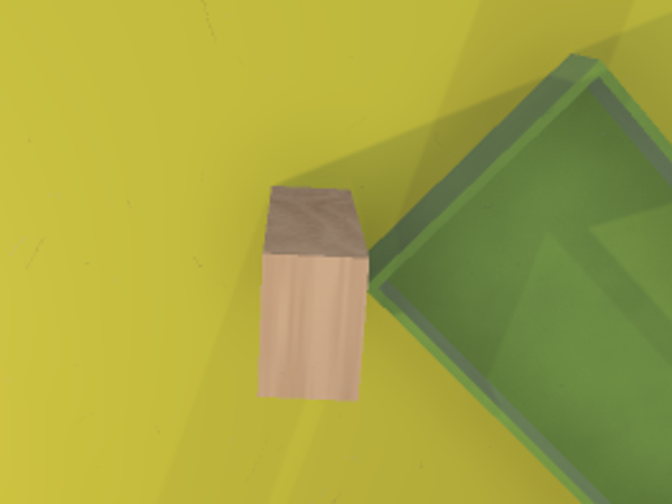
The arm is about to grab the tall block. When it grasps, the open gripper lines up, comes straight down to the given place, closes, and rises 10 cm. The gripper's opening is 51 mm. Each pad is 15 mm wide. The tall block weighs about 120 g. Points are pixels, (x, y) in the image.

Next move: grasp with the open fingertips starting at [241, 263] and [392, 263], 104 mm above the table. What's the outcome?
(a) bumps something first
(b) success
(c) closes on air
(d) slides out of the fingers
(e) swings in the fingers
b
